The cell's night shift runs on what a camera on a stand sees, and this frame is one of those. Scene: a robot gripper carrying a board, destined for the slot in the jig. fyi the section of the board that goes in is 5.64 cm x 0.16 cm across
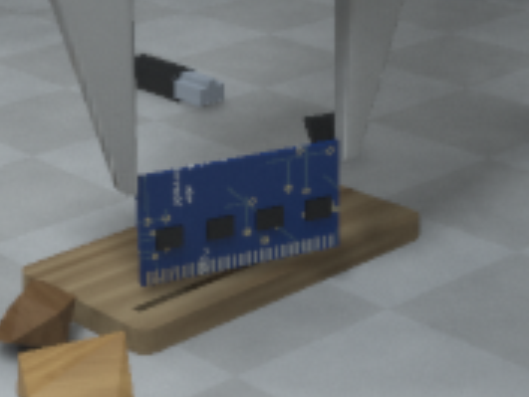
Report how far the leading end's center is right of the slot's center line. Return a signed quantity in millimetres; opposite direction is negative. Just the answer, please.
6

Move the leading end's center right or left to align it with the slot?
left

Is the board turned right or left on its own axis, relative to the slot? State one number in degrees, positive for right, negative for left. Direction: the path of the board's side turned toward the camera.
-21

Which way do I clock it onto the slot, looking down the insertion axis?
Counterclockwise

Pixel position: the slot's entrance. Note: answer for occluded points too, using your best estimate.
(218, 276)

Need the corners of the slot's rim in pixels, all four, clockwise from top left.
(131, 308), (290, 244), (298, 247), (139, 312)

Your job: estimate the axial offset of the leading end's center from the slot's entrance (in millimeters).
4

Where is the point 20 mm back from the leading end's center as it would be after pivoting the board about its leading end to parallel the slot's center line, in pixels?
(240, 195)

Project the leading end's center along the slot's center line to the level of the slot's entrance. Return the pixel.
(241, 278)
